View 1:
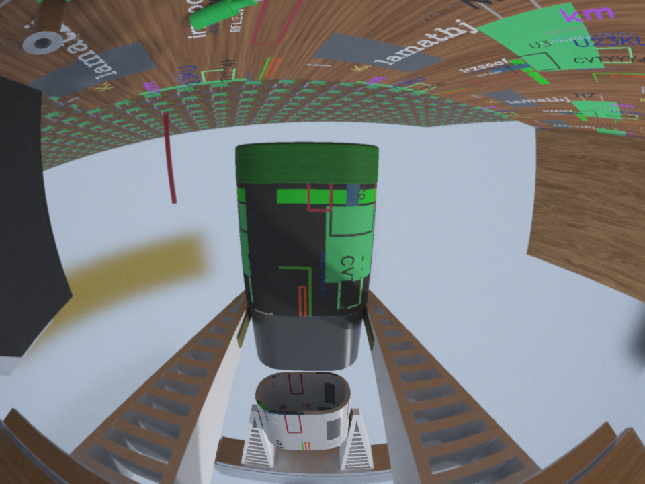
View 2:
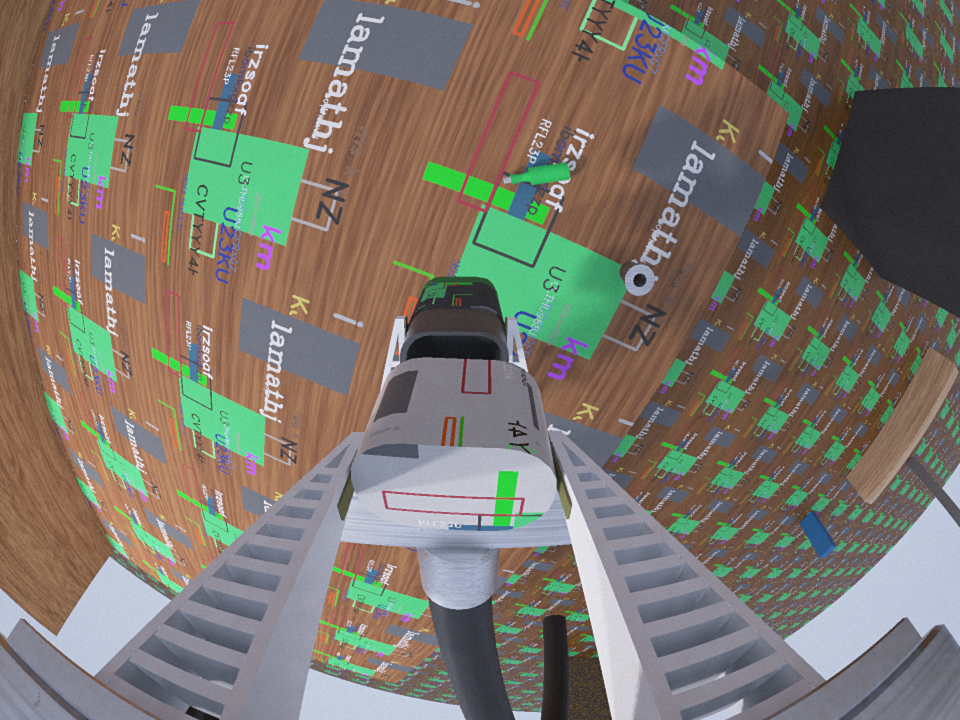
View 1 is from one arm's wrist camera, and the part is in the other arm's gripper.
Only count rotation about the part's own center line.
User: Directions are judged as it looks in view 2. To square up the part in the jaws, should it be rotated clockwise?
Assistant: no
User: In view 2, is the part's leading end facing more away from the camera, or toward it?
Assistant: away
